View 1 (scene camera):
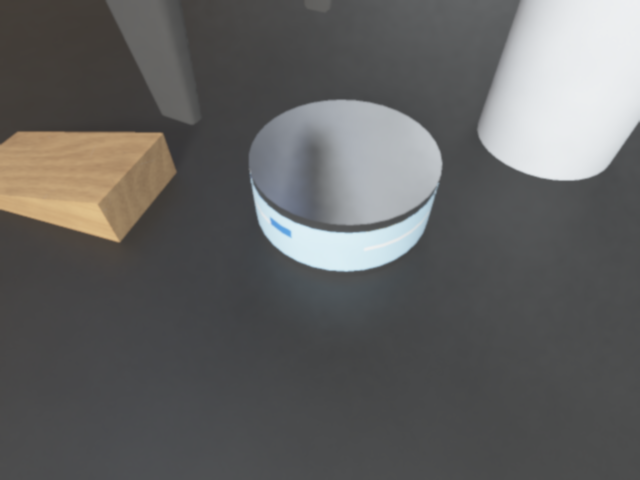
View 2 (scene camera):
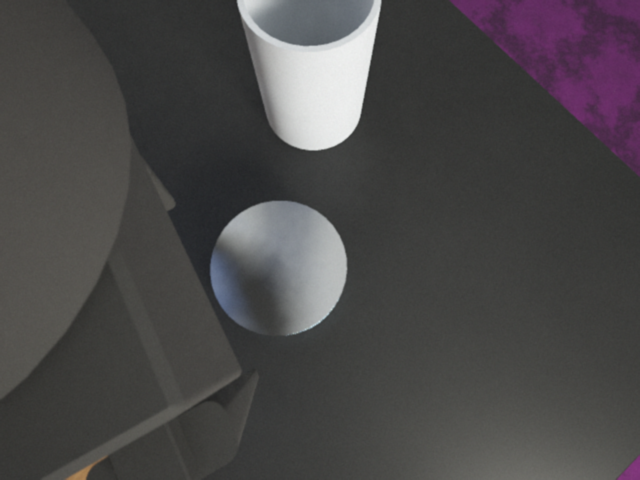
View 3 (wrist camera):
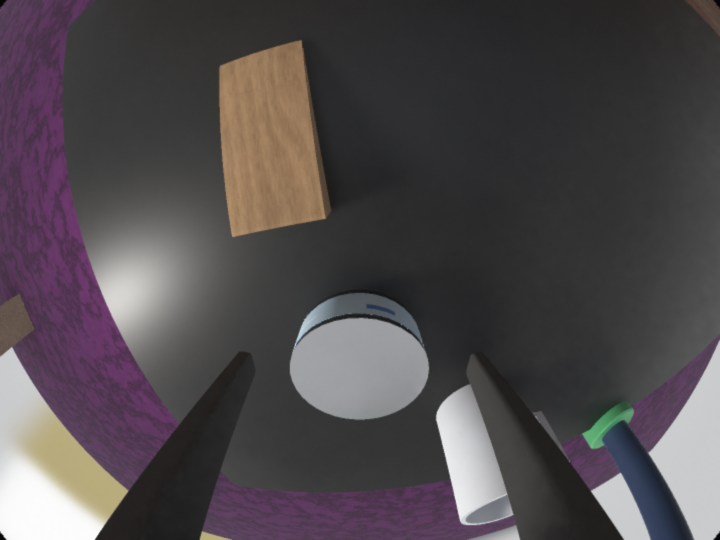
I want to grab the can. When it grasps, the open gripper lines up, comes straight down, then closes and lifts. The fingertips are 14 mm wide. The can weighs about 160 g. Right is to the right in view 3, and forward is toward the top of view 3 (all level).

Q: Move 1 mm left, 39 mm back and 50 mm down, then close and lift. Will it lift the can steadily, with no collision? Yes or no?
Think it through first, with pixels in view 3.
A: Open fingertips: [287, 360] and [431, 360]
Their height above the table: 21 mm
Way in: clear.
The fingers overlap it by 14 mm from their tips.
Width at the pads: 84 mm
Once gripped, the pads press on it head-on.
Weight: about 160 g
Center of mass: [359, 359], 1 mm horizontally from the middle of where it's gripped
The pads can hold that.
Answer: Yes

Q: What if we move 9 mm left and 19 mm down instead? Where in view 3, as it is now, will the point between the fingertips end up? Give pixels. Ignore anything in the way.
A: [342, 341]

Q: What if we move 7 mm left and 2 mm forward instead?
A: [344, 363]

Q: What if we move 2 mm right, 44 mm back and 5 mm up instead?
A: [363, 436]

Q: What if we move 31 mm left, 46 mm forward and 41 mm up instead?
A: [223, 325]

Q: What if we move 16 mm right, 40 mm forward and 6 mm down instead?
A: [402, 272]

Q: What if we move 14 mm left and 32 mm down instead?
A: [334, 326]

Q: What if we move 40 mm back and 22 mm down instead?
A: [360, 394]

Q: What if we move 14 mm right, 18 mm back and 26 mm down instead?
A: [386, 361]
